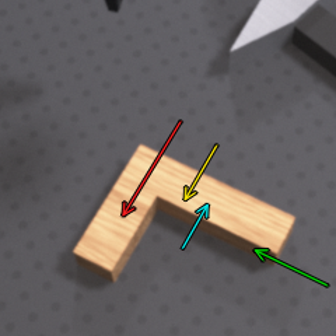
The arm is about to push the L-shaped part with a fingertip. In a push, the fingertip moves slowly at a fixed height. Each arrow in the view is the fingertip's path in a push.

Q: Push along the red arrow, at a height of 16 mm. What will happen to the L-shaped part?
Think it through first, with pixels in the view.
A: The push goes from (180, 121) to (123, 215).
In the view, it goes mostly down.
The center of mass is at (176, 212).
The push's line passes left of the center of mass.
Pushing down, left of the center of mass, turns it counterclockwise.
Answer: It slides, and turns counterclockwise by about 35° (seen from above).
